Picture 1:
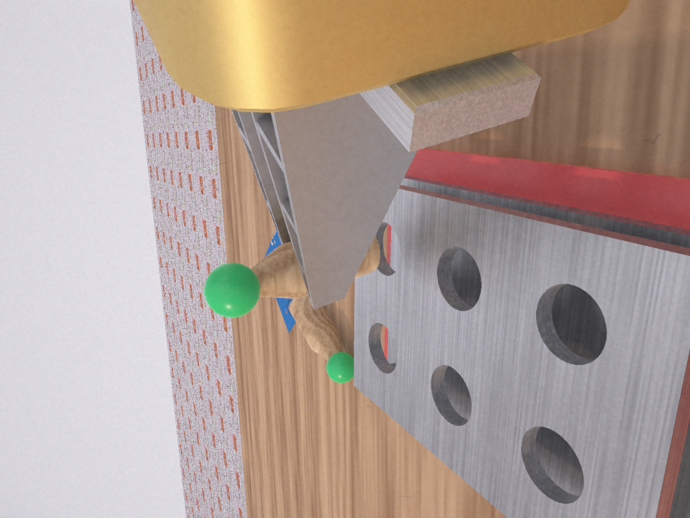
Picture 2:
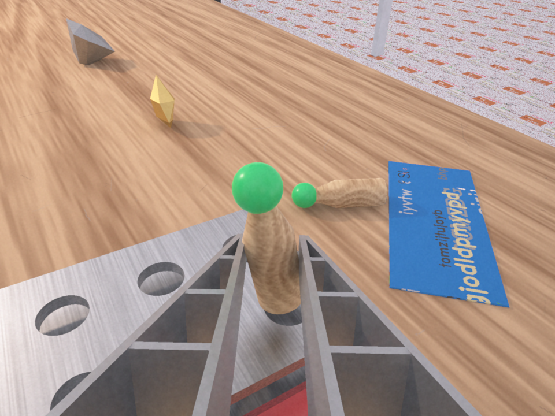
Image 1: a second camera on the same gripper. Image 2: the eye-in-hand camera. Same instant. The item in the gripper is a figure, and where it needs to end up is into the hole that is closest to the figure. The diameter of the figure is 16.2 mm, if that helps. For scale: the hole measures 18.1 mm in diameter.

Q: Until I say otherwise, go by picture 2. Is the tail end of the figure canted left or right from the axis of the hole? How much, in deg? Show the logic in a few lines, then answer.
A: Leading end at (281, 296)
50 mm back along its center line: (254, 175)
If it were straight, that would be at (286, 174)
The difference has a component of 31.7 px left
At about 3.64 px/mm, that's 31.7 / 3.64 = 8.7 mm
Its tail end leans asin(8.7 / 50) = 10° that way, so its leading end points right
Answer: left, 10°

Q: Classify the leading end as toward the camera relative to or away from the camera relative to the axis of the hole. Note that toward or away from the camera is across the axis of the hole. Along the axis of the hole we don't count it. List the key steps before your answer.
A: Picture 2: leading end at (281, 296), hole at (287, 305)
Picture 1: leading end at (363, 247), hole at (384, 248)
Let g be the gap along the axis, d the offset away from picture 2's camera, and s the offset to the right in picture 2
s ≈ -2.5 mm
In picture 2 it looks 3.1 mm out along the axis: 0.64 g + 0.77 d + 0.01 s = 3.1
In picture 1 it looks -1.4 mm across the axis (down is positive): 0.62 d - 0.79 s = -1.4
Solving: g = 11.4 mm, d = -5.4 mm
Answer: toward

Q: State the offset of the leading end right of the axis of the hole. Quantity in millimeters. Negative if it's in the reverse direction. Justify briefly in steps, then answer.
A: Leading end at (281, 296), hole at (287, 305)
Gap along the axis ≈ 11.4 mm
Pushed straight in, it lands at (280, 317)
Its miss has a component of 6.9 px left
Scale that way ≈ 2.74 px/mm
Offset = 6.9 / 2.74 = 2.5 mm
Answer: -2.5
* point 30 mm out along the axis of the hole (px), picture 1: (303, 261)
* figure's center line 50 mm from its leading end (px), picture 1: (217, 294)
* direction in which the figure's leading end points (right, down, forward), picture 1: [0.78, -0.26, 0.57]
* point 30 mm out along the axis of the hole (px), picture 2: (291, 245)
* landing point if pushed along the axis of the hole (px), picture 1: (393, 243)
